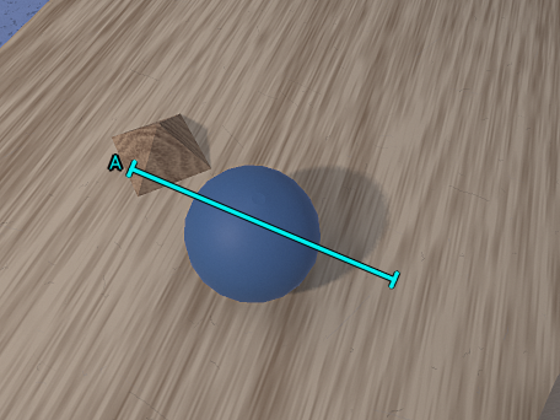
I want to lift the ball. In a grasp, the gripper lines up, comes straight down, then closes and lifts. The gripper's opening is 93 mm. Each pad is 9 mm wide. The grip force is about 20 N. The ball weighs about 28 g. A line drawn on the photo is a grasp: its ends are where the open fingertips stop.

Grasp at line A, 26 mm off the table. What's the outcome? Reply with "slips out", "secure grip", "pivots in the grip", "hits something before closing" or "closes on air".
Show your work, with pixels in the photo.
Open fingertips: [131, 168] and [394, 279]
Way in: clear.
The fingers overlap it by 19 mm from their tips.
Width at the pads: 43 mm
Once gripped, the pads press on it about 10° from head-on.
Weight: about 28 g
Center of mass: [251, 232], 3 mm horizontally from the middle of where it's gripped
The pads can hold that.
Answer: secure grip
